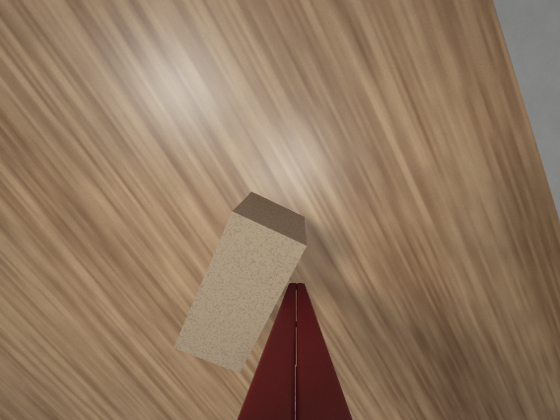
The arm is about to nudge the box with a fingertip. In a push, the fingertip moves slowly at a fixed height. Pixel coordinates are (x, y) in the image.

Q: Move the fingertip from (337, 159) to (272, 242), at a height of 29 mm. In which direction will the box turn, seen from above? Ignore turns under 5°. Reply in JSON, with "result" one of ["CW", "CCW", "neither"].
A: {"result": "neither"}
